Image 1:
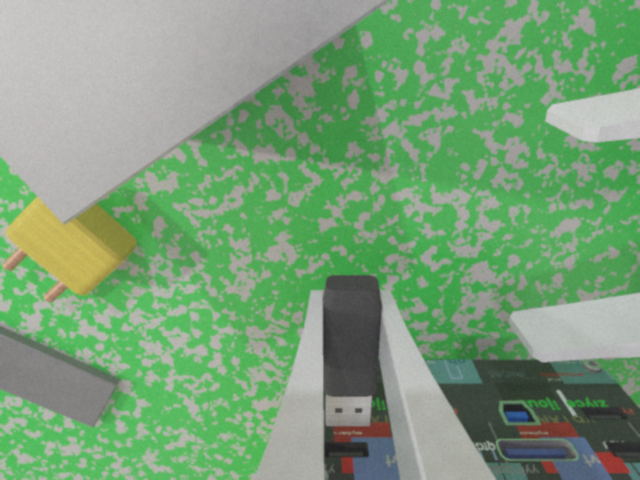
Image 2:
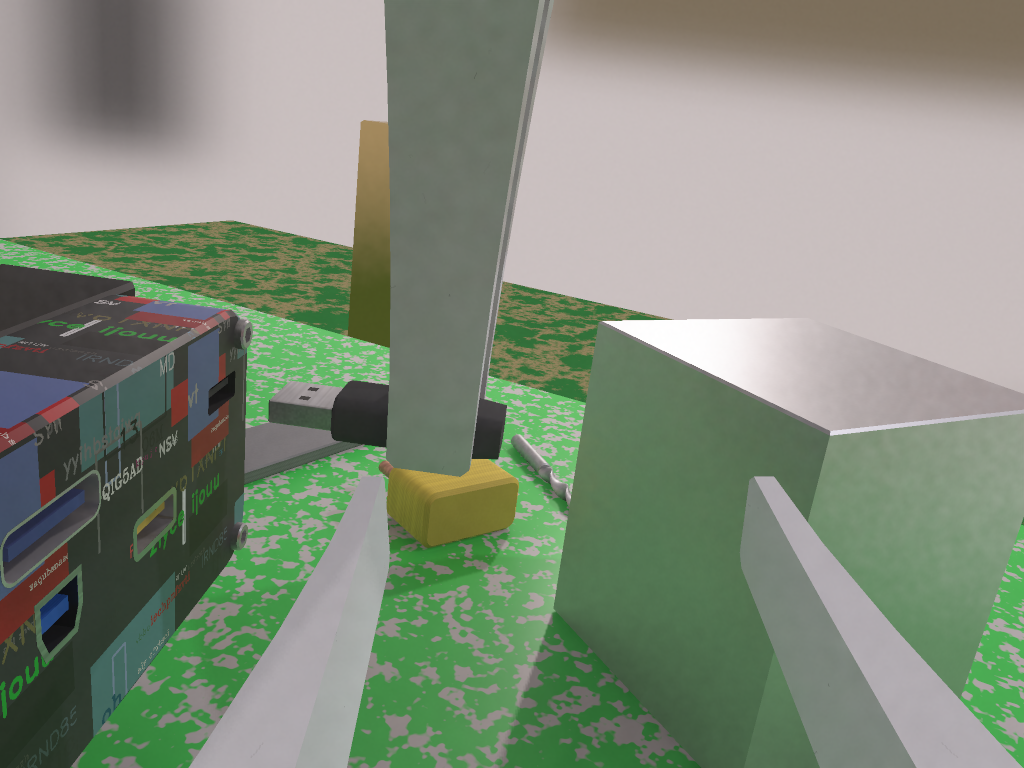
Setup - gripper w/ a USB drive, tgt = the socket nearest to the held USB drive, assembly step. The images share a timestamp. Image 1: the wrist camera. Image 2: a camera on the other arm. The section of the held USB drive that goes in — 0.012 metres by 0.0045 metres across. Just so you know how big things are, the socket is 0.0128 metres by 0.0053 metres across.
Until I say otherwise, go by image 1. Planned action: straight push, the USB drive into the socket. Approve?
Yes. It's lined up and straight, so push it straight in.
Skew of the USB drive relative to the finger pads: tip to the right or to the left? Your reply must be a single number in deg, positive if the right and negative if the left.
0
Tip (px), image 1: [347, 420]
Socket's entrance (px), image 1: [345, 449]
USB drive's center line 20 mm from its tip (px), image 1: [349, 361]
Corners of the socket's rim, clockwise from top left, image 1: [323, 442], [367, 442], [369, 457], [323, 457]
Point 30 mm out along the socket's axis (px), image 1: [348, 364]
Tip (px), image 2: [279, 400]
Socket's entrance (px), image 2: [222, 392]
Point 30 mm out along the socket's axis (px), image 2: [377, 414]
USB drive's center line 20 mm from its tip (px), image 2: [382, 415]
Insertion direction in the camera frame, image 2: [-0.99, -0.14, 0.03]
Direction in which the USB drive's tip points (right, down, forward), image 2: [-0.99, -0.14, 0.03]
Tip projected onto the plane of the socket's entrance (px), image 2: [221, 392]
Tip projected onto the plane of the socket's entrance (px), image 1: [346, 449]
